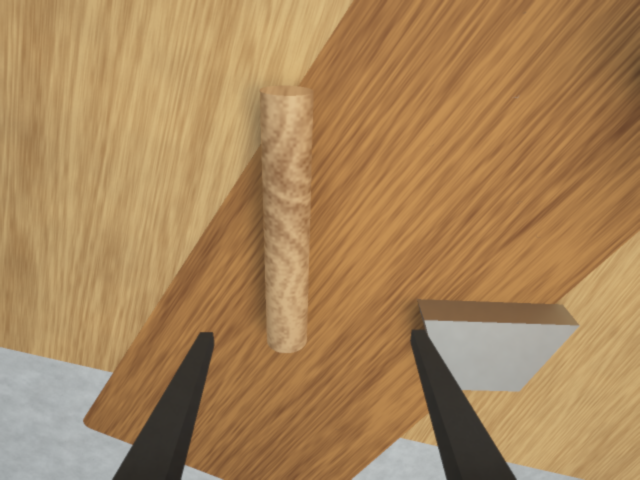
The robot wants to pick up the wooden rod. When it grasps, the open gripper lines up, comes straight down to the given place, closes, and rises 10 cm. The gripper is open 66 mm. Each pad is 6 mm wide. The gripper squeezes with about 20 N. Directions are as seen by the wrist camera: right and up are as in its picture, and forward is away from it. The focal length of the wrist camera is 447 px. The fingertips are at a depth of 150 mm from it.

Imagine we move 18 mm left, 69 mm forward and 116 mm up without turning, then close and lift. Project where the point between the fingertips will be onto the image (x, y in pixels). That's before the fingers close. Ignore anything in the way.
[278, 69]

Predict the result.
The fingers miss it, and close on air.

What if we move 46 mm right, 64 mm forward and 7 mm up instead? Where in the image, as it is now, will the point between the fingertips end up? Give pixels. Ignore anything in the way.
[409, 291]

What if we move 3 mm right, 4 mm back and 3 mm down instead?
[320, 347]

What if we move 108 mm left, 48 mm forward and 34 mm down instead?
[69, 389]

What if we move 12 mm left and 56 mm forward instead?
[287, 309]

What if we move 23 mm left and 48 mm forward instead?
[262, 312]

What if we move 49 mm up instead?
[312, 189]
